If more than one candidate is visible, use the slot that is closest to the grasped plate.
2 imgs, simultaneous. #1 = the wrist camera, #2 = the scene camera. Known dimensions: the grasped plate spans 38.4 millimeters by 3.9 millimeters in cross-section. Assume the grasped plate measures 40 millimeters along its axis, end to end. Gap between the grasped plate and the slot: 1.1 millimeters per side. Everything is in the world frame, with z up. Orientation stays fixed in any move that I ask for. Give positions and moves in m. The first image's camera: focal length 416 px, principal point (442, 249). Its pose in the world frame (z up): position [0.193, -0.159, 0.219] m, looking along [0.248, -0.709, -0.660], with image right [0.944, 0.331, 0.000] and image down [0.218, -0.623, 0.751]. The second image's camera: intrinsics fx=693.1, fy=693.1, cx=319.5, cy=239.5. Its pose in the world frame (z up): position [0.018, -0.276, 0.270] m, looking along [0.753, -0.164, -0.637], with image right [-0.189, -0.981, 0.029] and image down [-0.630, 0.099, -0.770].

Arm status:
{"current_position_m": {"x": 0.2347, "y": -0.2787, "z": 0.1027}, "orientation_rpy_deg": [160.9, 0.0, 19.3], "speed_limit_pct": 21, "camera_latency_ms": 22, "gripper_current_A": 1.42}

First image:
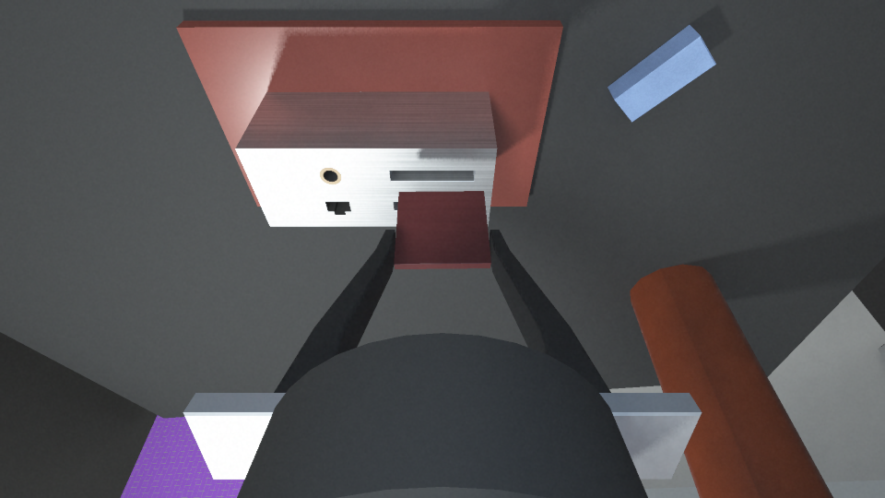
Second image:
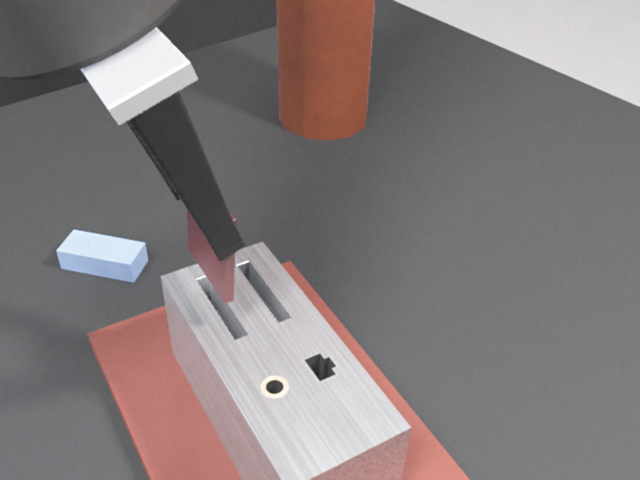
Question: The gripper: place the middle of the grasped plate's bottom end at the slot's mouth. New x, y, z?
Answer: {"x": 0.2312, "y": -0.2821, "z": 0.0873}

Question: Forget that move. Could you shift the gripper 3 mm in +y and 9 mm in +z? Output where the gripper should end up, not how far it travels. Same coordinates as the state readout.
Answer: {"x": 0.2347, "y": -0.2757, "z": 0.1117}
